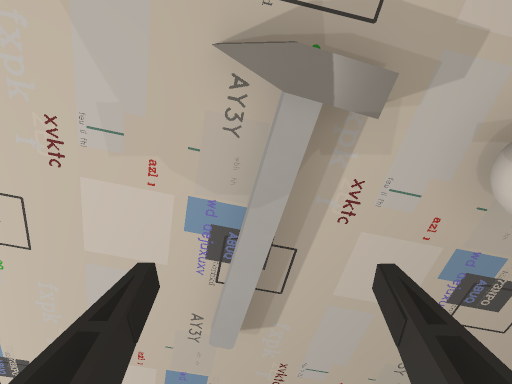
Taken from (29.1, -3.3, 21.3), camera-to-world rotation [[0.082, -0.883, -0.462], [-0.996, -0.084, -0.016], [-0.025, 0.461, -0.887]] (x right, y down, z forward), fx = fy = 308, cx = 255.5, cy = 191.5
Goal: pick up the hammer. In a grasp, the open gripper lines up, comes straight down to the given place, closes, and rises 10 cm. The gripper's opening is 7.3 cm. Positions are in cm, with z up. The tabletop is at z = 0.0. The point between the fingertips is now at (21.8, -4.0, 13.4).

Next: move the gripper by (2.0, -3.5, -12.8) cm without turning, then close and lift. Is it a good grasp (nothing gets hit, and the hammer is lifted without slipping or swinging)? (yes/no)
yes

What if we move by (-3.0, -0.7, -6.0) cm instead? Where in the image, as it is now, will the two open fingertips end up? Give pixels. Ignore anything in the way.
(207, 241) and (338, 241)

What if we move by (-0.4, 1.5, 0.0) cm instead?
(114, 280) and (326, 282)
